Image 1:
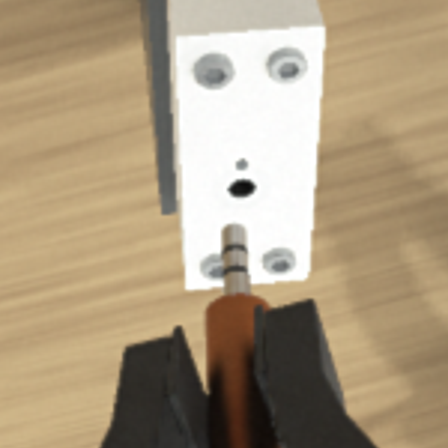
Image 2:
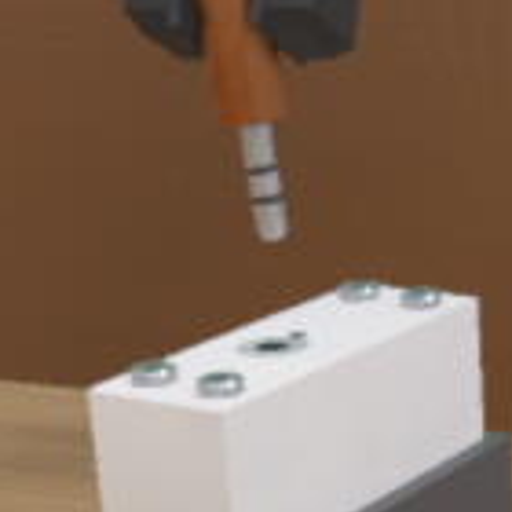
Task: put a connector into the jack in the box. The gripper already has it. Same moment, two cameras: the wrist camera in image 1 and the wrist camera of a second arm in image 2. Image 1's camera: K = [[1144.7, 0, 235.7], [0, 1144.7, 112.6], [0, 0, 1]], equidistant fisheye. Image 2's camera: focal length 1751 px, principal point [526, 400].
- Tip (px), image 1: [233, 227]
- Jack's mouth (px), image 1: [241, 188]
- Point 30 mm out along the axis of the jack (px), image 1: [271, 358]
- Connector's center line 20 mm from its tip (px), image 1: [240, 353]
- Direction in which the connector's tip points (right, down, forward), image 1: [-0.04, -0.69, 0.72]
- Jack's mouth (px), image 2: [272, 346]
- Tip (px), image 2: [273, 237]
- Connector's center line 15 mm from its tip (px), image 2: [251, 110]
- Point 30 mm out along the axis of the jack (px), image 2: [250, 88]
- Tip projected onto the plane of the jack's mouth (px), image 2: [281, 333]
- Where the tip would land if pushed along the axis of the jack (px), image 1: [223, 165]

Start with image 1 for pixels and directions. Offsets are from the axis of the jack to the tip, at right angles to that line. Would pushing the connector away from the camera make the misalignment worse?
No

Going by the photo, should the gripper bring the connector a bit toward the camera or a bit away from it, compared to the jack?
A bit away from the camera, 5 mm.

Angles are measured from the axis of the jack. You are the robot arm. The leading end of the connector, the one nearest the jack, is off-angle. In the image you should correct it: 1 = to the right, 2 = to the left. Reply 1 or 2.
2
